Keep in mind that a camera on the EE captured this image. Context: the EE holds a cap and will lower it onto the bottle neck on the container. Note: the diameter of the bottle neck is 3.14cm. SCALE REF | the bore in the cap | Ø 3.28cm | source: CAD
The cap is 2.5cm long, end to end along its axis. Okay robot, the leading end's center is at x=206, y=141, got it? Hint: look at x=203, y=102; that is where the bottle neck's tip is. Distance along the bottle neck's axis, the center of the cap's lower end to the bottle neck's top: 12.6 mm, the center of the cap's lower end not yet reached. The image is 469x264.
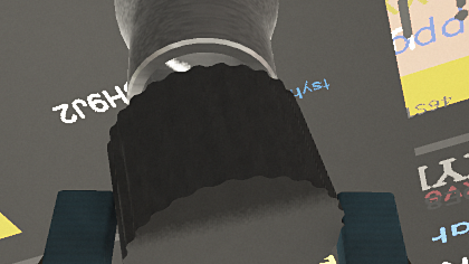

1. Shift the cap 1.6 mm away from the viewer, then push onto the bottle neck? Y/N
No. Tilt the cap's back end 8° to the left, pivoting on its leading end. Then make that move, and guide it straight on.

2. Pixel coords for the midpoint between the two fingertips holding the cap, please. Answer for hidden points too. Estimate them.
x=225, y=202

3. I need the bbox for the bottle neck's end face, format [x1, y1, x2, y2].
[130, 42, 276, 152]

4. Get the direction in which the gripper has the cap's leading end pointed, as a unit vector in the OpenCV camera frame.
[-0.21, -0.76, 0.61]

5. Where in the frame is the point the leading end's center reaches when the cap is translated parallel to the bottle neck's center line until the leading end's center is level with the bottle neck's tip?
x=203, y=97
